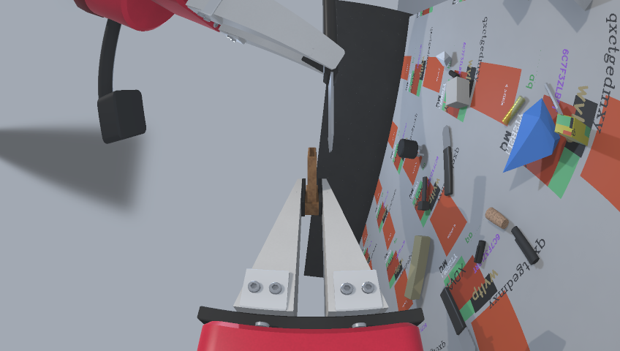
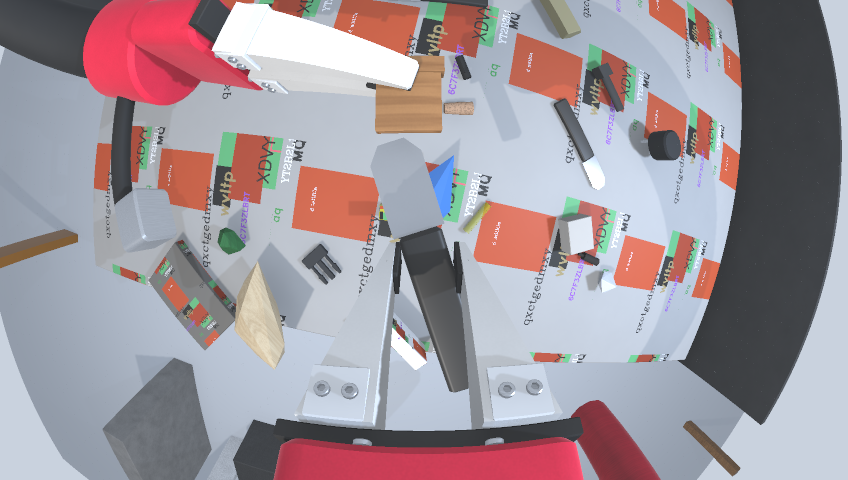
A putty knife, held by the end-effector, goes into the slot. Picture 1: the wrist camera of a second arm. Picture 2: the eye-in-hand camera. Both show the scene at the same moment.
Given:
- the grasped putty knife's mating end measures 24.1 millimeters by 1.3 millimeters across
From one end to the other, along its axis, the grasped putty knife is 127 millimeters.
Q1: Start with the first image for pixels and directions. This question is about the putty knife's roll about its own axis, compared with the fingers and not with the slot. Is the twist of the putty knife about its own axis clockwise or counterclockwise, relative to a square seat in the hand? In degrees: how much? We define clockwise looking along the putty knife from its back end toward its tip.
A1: Clockwise, 1.6°

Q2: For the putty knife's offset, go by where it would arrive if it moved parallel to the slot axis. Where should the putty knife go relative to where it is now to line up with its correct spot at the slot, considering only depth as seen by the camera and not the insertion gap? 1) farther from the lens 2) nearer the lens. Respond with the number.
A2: 1

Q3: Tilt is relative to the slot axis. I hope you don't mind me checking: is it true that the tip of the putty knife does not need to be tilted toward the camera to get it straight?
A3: Yes
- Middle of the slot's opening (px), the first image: (312,151)
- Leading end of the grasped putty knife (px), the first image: (330,151)
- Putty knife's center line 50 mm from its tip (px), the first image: (330,69)
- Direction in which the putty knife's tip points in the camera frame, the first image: [-0.01, 1.00, 0.01]
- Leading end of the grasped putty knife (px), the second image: (390,141)
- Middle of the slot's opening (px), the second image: (408,131)
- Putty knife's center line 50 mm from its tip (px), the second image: (423,246)
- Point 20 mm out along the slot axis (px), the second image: (409,178)
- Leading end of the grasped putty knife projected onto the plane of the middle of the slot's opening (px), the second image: (390,137)
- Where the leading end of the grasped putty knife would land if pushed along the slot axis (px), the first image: (330,154)

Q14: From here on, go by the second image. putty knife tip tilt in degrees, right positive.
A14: -17.0

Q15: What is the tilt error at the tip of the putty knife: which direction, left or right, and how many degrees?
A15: Left, 17.0°
